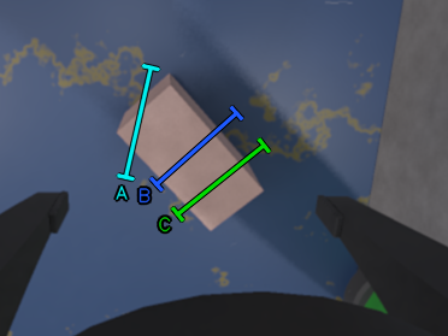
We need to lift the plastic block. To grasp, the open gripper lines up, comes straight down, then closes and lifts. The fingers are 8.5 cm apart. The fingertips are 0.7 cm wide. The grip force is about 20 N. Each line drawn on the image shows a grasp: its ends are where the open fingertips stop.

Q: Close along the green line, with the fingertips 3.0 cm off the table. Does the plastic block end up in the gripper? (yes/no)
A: yes
